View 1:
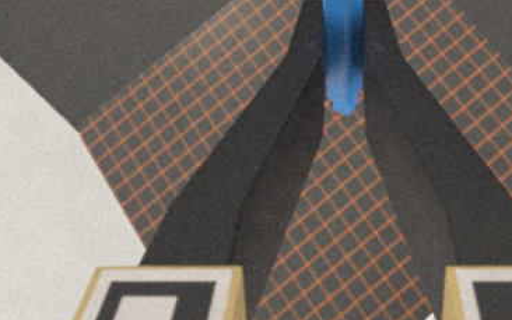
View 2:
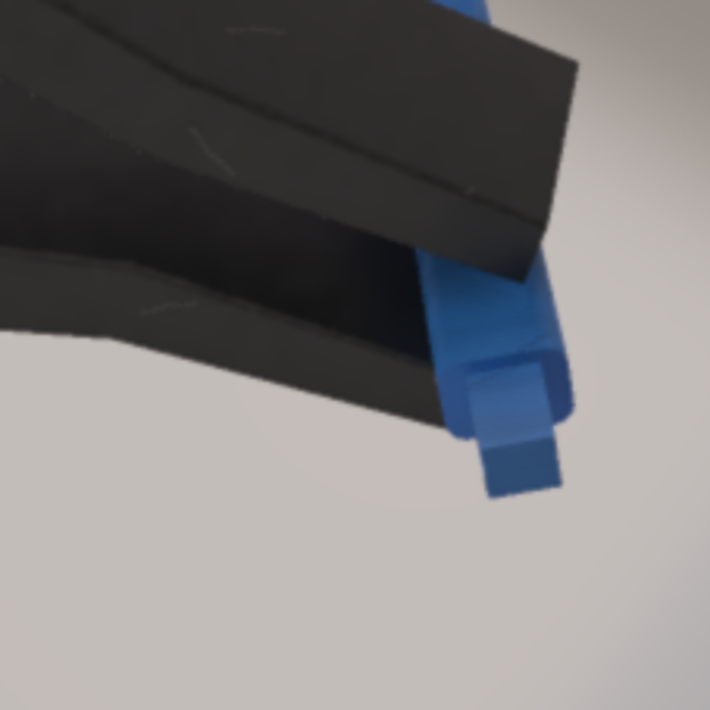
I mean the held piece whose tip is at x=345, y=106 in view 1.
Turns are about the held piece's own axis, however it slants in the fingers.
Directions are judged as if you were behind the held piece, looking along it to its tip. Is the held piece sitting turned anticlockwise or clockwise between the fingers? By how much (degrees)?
Clockwise, 25°

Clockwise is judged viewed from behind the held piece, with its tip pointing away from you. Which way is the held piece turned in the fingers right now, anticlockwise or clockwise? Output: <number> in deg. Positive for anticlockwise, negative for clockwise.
-25

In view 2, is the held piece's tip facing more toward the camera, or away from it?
Toward

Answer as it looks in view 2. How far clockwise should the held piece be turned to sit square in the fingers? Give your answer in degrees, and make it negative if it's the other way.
25

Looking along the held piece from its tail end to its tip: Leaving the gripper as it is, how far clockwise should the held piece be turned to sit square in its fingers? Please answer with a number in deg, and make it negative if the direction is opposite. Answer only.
-25
